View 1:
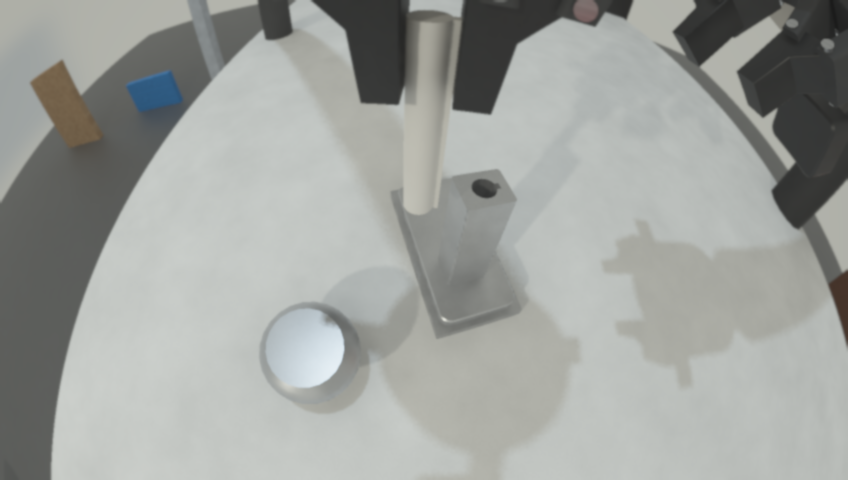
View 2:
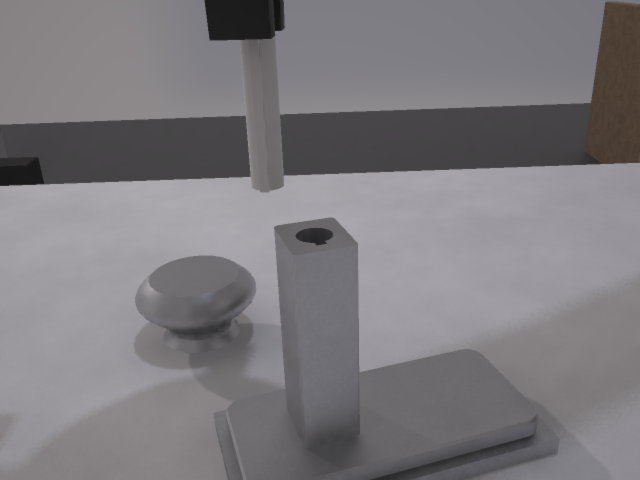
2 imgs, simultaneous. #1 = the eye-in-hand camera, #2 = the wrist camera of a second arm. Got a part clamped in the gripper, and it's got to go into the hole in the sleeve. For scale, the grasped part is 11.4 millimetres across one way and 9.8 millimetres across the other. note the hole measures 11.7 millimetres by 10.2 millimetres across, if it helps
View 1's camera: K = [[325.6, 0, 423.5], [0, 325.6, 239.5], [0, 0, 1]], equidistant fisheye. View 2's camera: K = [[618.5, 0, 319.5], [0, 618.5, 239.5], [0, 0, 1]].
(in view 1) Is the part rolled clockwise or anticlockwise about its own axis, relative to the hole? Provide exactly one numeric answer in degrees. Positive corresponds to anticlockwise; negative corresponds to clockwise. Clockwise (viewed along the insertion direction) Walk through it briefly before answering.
Across its lower end, its midline runs from [401, 201] to [435, 204]
Matched to the hole, that would run from [401, 206] to [434, 199]
So it's rolled about 22° clockwise
Answer: -22
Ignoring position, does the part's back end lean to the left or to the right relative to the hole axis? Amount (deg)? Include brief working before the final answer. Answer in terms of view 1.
Lower end at [418, 203]
50 mm back along its center line: [426, 62]
If it were straight, that would be at [426, 62]
The difference has a component of 0.0 px to the left
At about 4.41 px/mm, that's 0.0 / 4.41 = 0.0 mm
Its back end leans asin(0.0 / 50) = 0° that way
Answer: 0 degrees
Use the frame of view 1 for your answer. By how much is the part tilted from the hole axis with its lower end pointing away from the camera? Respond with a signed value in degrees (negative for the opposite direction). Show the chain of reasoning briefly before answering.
Lower end at [418, 203]
50 mm back along its center line: [426, 62]
If it were straight, that would be at [426, 62]
The difference has a component of 0.0 px further from the camera
At about 1.91 px/mm, that's 0.0 / 1.91 = 0.0 mm
Its back end leans asin(0.0 / 50) = 0° that way
Answer: 0
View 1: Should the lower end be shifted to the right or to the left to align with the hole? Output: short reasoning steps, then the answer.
Lower end at [418, 203], hole at [484, 188]
Gap along the axis ≈ 6.0 mm
Pushed straight in, it lands at [417, 214]
Its miss has a component of 61.2 px to the left
Scale that way ≈ 2.77 px/mm
Offset = 61.2 / 2.77 = 22.1 mm
Answer: Right
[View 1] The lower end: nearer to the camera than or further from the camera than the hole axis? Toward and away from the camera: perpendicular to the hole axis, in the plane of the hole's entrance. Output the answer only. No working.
Nearer
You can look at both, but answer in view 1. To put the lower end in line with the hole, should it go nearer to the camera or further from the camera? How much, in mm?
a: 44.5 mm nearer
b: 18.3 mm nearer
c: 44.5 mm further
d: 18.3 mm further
d
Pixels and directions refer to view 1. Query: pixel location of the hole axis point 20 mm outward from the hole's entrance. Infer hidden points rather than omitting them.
[495, 148]
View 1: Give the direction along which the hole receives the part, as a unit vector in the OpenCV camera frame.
[-0.05, 0.55, 0.83]
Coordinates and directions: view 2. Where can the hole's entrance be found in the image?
[314, 235]
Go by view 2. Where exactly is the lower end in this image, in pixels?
[267, 185]
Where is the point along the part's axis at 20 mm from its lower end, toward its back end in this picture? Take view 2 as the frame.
[263, 119]
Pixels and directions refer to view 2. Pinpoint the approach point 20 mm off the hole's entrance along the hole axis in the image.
[311, 163]
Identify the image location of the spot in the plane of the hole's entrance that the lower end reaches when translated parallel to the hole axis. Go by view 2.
[269, 203]
